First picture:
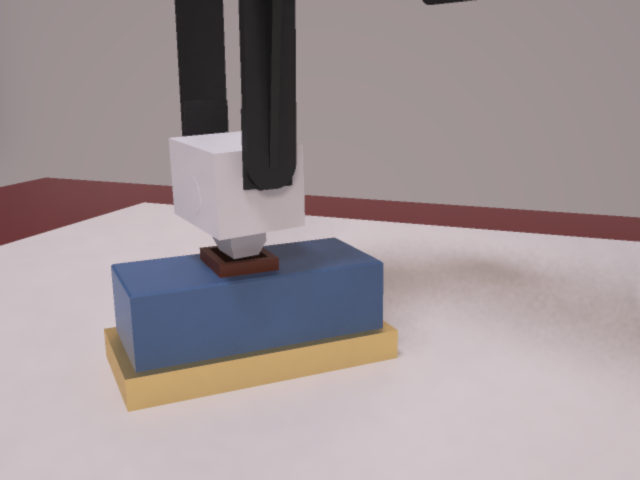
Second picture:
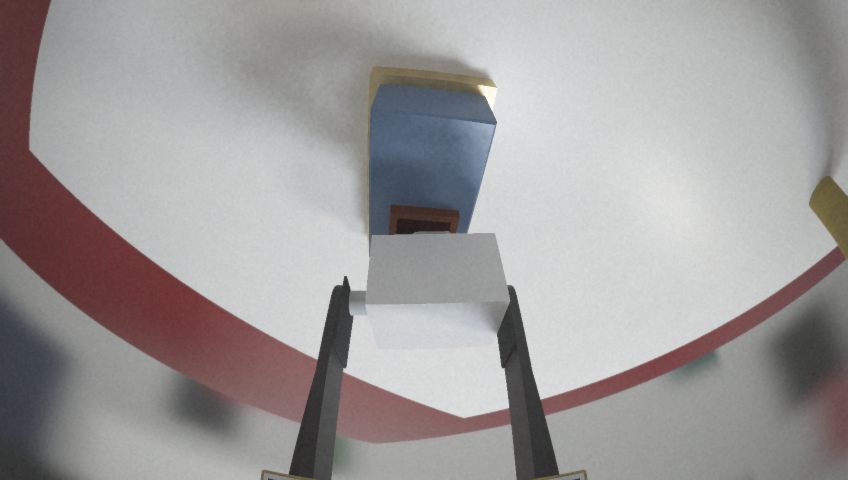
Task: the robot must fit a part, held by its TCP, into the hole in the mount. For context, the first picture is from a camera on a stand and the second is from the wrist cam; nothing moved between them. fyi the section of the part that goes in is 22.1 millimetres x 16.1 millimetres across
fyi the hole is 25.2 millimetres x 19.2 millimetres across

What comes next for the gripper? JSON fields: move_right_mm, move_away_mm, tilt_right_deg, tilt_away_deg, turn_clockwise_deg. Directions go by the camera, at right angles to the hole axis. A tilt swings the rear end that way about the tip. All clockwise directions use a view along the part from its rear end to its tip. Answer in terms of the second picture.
{"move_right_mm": -4.6, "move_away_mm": -1.7, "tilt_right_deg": -2, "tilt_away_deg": -1, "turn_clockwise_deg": 6}
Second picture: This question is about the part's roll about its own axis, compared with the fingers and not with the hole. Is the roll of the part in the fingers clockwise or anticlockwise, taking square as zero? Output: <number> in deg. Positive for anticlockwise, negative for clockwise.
0
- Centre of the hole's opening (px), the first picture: (238, 252)
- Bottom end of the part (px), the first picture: (238, 252)
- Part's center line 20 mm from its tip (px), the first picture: (236, 207)
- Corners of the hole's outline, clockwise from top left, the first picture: (209, 248), (249, 243), (268, 256), (225, 262)
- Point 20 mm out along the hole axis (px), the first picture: (236, 208)
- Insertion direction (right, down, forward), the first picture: [0.01, 0.97, 0.25]
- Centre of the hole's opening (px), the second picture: (422, 235)
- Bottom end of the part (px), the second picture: (431, 239)
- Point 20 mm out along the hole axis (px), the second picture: (421, 266)
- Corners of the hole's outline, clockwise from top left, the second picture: (397, 218), (451, 222), (444, 250), (395, 246)
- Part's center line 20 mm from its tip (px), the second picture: (433, 272)
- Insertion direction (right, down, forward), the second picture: [0.00, -0.71, 0.70]
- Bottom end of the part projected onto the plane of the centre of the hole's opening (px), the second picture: (431, 237)
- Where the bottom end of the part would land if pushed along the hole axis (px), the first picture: (239, 255)
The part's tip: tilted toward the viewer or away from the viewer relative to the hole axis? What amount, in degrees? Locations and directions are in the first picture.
2° away
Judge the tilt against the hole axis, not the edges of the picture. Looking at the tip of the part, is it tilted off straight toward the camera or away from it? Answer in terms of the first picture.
Away
